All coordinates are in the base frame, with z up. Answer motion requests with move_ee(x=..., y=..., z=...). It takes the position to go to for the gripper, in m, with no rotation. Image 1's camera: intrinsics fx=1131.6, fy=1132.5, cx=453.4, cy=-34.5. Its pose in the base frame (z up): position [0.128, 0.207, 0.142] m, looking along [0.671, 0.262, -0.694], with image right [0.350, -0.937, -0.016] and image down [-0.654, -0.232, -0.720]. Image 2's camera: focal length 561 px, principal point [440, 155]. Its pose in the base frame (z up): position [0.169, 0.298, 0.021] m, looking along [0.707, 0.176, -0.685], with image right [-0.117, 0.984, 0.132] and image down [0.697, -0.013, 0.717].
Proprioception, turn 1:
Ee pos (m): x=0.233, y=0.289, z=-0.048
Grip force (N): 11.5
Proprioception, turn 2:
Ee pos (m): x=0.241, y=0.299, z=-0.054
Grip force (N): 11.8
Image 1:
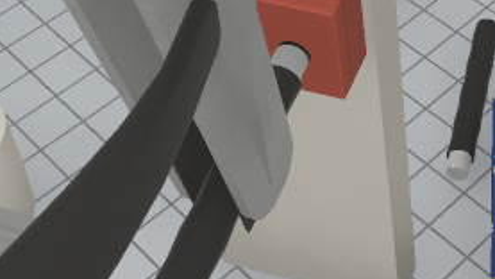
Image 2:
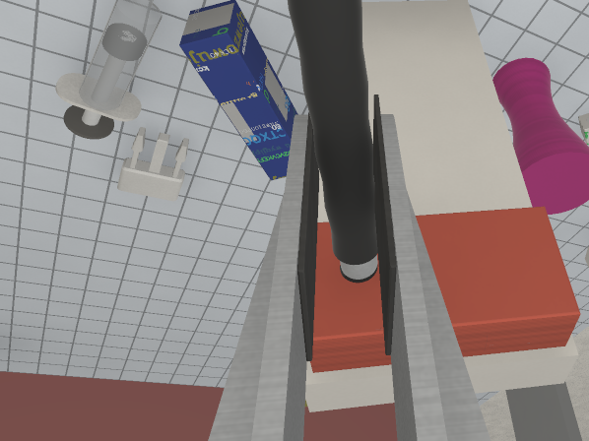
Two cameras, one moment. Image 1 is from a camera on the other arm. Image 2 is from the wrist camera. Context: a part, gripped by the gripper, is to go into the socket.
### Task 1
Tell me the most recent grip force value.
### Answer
11.8 N

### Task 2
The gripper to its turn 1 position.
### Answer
move_ee(x=0.233, y=0.289, z=-0.048)

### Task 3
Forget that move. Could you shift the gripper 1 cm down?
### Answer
move_ee(x=0.241, y=0.299, z=-0.064)

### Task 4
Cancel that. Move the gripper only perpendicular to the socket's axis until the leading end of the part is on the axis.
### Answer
move_ee(x=0.241, y=0.299, z=-0.054)
